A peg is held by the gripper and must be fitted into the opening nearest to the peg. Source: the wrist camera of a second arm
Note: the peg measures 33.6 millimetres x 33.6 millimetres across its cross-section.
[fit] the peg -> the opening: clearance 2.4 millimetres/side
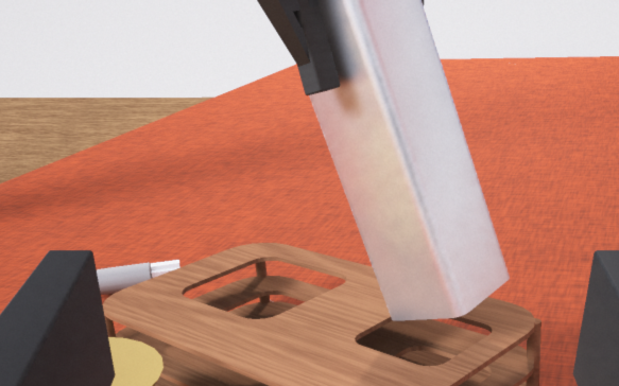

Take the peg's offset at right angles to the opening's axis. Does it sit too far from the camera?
Yes.
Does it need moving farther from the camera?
No.
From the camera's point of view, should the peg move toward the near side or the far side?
Toward the near side.
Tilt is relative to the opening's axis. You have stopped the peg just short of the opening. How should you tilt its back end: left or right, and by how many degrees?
Right, 17°
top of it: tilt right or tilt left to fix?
right
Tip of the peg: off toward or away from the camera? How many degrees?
Toward, 5°
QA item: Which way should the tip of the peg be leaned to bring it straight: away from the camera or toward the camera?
The tip should be leaned 5° away from the camera.
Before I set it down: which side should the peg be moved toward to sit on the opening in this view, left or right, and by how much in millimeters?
Left, 10 millimeters
